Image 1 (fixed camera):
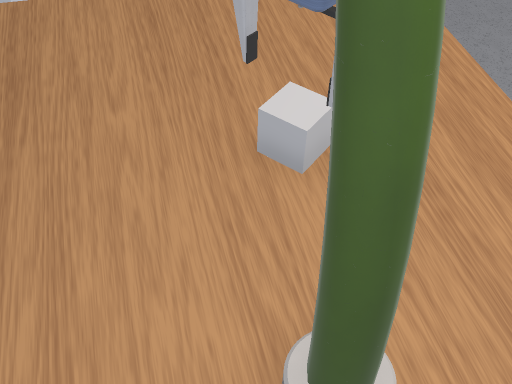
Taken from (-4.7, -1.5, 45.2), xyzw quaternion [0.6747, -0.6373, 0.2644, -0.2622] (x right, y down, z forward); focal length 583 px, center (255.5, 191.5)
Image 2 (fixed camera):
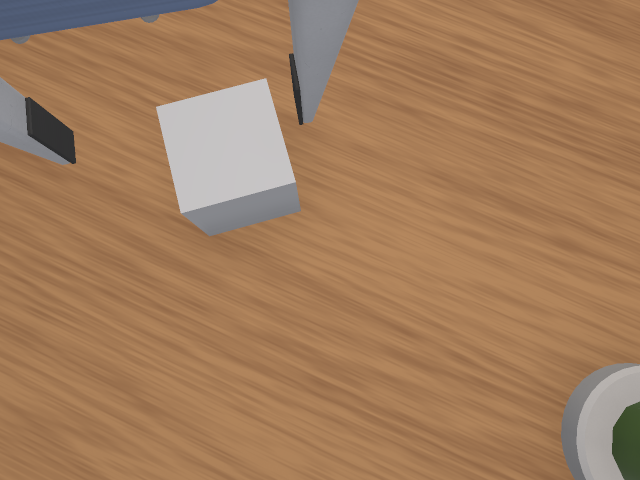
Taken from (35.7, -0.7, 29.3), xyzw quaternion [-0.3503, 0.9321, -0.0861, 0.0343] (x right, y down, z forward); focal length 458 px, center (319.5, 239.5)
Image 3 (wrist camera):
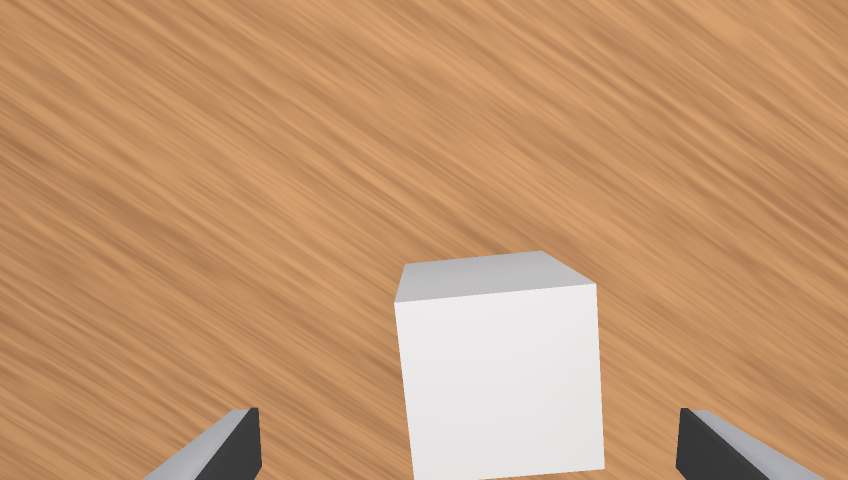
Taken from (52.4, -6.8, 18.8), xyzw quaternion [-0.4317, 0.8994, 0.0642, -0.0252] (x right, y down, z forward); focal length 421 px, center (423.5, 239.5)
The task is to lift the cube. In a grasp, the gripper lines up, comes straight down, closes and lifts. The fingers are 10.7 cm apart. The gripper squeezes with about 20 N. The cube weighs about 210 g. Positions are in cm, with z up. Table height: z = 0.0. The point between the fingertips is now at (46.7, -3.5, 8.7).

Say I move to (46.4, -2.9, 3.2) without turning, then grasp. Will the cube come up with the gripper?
Yes.

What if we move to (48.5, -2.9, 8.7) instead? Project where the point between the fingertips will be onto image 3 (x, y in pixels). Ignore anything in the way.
(407, 398)

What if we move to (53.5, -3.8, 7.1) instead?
(321, 216)

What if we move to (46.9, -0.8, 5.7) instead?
(391, 422)

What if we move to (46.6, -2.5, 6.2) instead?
(437, 407)

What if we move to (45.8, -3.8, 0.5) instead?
(468, 337)

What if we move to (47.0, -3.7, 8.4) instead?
(466, 418)

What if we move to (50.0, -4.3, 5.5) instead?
(414, 288)
